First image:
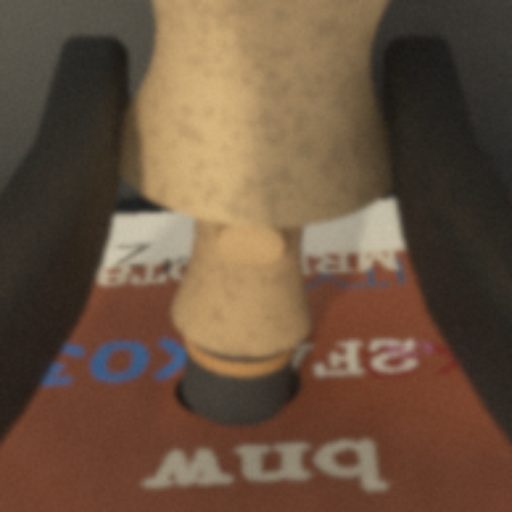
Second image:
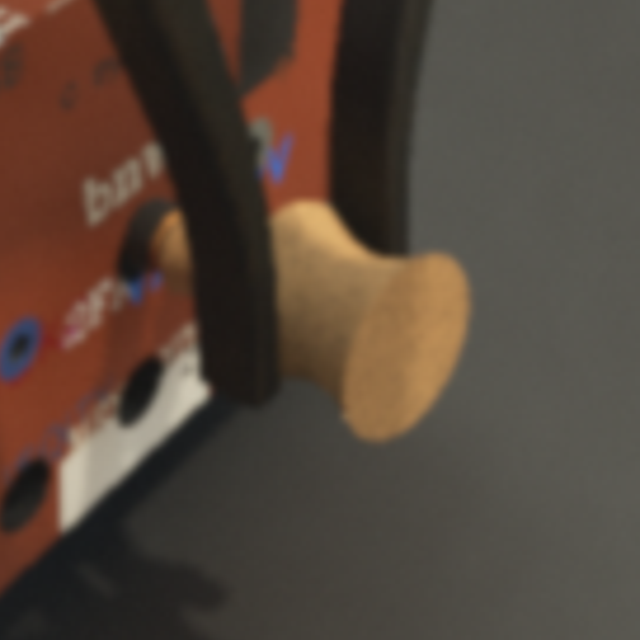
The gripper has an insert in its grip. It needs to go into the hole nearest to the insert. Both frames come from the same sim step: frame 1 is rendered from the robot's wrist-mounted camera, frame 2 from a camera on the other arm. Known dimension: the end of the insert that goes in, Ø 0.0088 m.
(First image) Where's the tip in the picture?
(236, 393)

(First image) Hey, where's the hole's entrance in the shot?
(237, 386)

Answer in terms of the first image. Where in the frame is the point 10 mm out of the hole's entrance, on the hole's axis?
(229, 274)

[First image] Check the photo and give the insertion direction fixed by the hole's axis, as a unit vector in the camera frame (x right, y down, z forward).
[0.06, 0.98, 0.19]

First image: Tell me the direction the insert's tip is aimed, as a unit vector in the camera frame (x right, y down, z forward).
[-0.07, 0.95, 0.31]

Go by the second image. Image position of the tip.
(147, 230)

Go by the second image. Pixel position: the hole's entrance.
(141, 245)

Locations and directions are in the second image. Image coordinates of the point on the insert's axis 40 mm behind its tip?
(402, 346)

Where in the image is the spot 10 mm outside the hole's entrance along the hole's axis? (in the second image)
(207, 276)

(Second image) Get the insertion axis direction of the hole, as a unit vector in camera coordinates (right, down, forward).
[-0.83, -0.40, 0.38]

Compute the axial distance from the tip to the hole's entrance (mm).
0.9 mm

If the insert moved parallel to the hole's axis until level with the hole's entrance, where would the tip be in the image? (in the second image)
(141, 227)

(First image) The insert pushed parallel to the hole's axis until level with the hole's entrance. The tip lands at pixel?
(236, 403)

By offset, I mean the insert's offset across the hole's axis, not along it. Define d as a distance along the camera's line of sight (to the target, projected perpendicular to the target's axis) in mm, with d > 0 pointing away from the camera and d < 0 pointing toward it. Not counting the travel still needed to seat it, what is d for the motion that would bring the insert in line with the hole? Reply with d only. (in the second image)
1.9

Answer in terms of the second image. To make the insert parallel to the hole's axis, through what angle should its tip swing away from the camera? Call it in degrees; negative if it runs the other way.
-11

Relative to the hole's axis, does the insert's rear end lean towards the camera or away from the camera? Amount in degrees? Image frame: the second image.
towards, 11°

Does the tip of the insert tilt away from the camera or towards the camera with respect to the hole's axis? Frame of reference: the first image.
away

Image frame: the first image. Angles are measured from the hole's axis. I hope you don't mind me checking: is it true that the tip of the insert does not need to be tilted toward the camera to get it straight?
No
